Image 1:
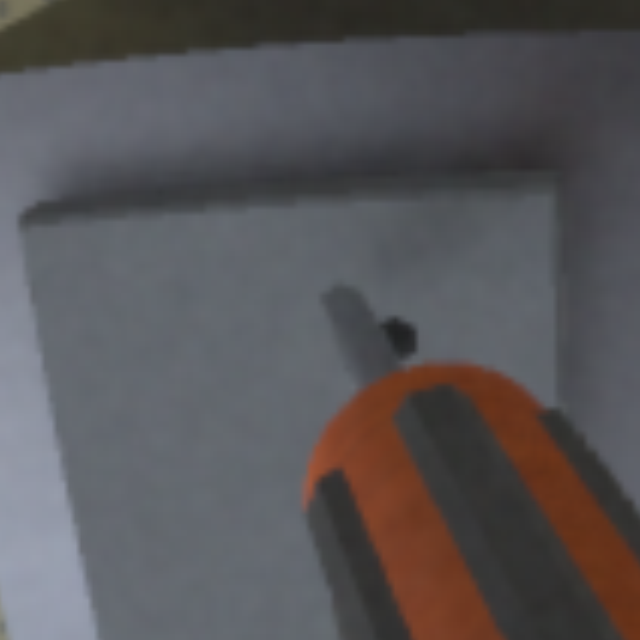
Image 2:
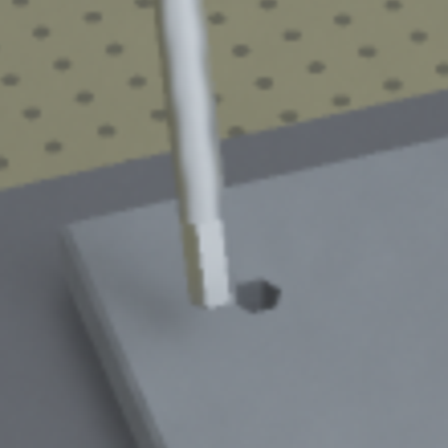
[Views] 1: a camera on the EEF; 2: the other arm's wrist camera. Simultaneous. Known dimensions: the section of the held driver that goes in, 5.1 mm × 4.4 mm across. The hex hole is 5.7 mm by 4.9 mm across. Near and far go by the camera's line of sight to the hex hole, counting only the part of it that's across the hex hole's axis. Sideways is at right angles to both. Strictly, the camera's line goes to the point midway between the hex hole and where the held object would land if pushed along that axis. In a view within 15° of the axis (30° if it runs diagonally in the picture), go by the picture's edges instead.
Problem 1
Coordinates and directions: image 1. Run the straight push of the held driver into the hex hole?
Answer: Not yet. Tilt the held driver's back end 17 deg left and 7 deg farther from the camera, pivoting on its tip. Move the held driver 6.9 mm right and 4.1 mm farther from the camera. Then slide it straight in.
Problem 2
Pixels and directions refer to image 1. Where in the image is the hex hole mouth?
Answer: [394, 340]
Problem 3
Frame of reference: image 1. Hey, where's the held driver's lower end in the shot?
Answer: [340, 304]
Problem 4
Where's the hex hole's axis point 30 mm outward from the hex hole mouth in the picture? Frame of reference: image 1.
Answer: [357, 458]
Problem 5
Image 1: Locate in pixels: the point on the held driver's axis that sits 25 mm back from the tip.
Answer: [386, 391]
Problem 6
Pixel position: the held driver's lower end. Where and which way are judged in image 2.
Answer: [212, 300]
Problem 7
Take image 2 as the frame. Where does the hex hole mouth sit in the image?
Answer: [256, 295]
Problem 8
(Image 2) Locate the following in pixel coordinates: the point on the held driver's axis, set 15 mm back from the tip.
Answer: [197, 169]
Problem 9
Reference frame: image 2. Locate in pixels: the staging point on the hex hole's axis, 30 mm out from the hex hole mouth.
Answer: [257, 77]
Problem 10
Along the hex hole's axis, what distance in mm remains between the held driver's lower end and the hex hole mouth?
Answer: 5.5 mm
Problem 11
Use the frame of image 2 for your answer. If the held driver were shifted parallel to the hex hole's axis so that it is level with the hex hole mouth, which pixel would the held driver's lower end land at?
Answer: [213, 337]
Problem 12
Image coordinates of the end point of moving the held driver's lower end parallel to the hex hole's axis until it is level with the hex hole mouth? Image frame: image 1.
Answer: [348, 287]
